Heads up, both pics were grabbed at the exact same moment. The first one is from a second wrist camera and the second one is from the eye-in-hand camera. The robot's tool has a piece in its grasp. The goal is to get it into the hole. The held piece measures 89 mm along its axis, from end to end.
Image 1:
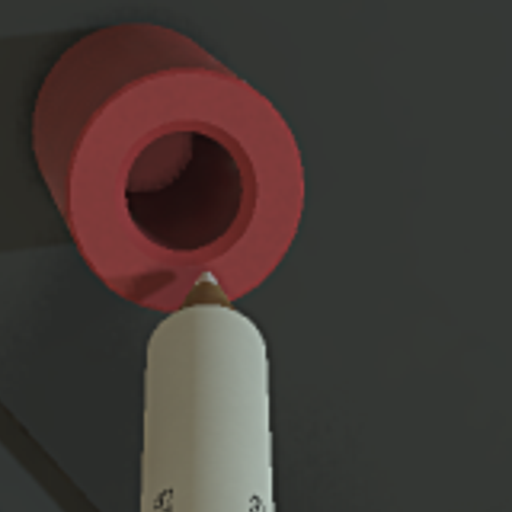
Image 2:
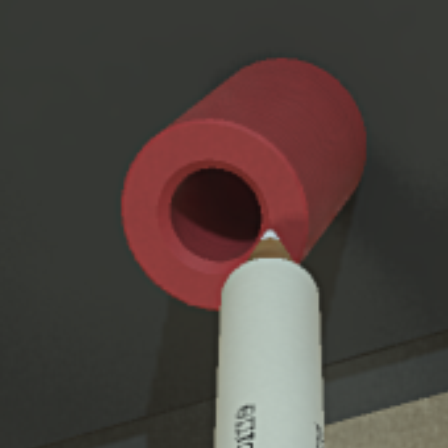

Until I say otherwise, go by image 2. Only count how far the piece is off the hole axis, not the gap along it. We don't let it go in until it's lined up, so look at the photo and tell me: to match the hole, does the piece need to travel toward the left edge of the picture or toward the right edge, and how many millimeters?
Toward the left edge, 7.3 mm
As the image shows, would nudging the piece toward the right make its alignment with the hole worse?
Yes
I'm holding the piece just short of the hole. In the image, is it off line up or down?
down
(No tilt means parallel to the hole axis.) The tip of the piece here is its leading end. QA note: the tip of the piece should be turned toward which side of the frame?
Right
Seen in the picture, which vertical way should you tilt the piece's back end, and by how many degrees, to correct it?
Up, 13°
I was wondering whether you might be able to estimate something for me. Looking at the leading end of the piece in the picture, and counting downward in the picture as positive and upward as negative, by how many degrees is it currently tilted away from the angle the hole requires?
-13°
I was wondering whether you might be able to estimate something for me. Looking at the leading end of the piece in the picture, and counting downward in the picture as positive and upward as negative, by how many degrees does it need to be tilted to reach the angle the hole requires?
+13°
